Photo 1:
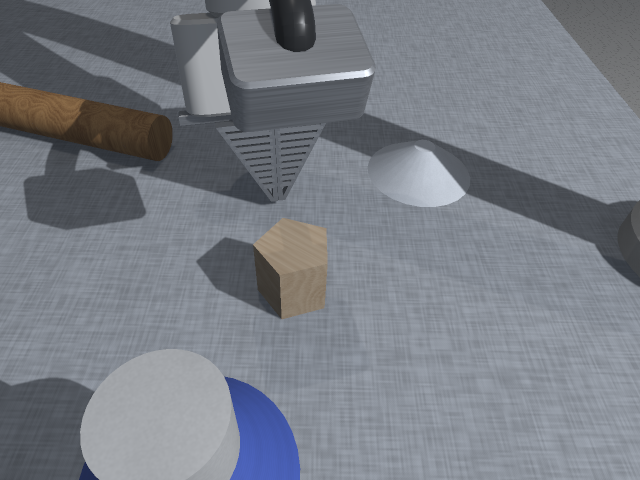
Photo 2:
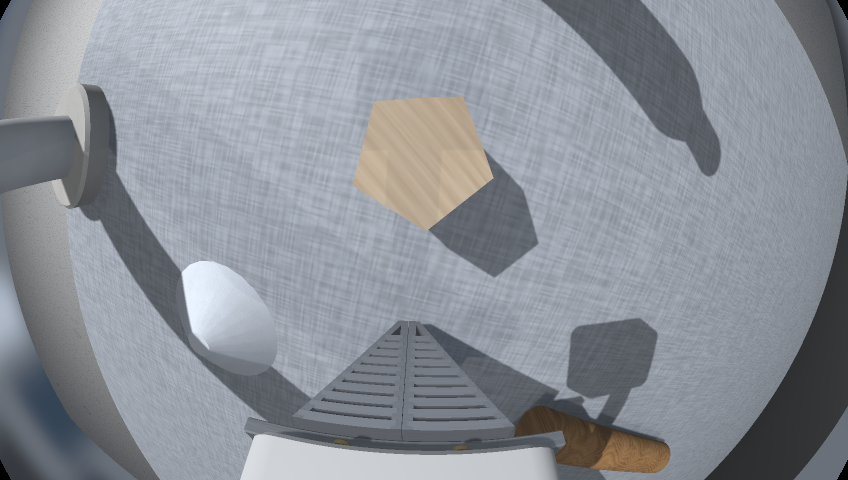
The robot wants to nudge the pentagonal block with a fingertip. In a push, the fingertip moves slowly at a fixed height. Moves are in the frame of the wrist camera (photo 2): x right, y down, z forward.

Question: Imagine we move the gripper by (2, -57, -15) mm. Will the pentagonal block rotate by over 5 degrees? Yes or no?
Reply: No

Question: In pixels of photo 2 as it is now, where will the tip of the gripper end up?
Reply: (411, 190)

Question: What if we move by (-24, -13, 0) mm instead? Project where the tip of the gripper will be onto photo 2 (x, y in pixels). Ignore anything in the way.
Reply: (355, 295)
